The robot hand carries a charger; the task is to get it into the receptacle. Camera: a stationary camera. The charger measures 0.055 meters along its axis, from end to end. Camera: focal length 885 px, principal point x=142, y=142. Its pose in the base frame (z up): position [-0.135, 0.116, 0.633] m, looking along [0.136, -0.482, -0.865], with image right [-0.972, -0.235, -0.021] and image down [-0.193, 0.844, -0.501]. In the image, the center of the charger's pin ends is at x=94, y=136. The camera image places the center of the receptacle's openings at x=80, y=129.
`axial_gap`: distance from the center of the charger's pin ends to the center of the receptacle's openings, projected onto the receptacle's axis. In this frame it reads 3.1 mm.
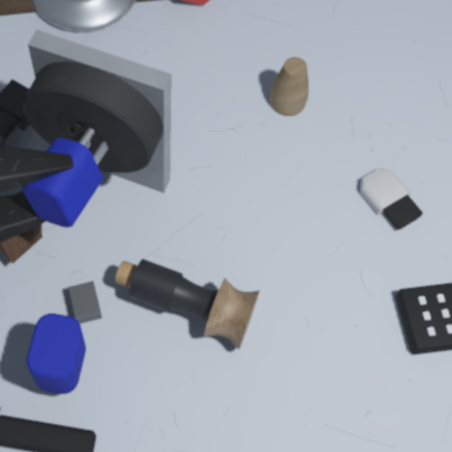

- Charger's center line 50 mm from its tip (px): x=51, y=200
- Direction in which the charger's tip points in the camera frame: [0.47, -0.73, 0.50]
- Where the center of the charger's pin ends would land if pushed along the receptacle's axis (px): x=96, y=132

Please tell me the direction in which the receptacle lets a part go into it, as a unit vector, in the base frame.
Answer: [-0.16, -0.99, 0.00]

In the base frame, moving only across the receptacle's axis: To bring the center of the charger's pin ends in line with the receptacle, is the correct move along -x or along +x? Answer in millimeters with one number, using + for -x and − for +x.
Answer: -11.0

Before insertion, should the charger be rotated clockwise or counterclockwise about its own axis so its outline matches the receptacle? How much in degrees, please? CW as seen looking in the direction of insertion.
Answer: Clockwise, 18 degrees

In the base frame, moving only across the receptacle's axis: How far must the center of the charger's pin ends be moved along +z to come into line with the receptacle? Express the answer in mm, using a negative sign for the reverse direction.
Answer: -3.4

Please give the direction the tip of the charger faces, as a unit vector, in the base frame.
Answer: [-0.25, -0.97, -0.07]

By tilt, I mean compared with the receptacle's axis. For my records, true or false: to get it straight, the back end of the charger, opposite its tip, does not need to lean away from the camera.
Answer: False

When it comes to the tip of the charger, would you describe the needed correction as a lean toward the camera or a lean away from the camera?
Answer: Toward

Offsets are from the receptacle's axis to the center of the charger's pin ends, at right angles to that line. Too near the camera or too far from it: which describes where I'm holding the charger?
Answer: Too near the camera.

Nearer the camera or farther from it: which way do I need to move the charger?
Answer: Farther from it.

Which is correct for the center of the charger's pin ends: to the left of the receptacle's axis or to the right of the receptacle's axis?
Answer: Right

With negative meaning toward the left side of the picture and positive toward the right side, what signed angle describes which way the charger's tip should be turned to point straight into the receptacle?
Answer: -6°
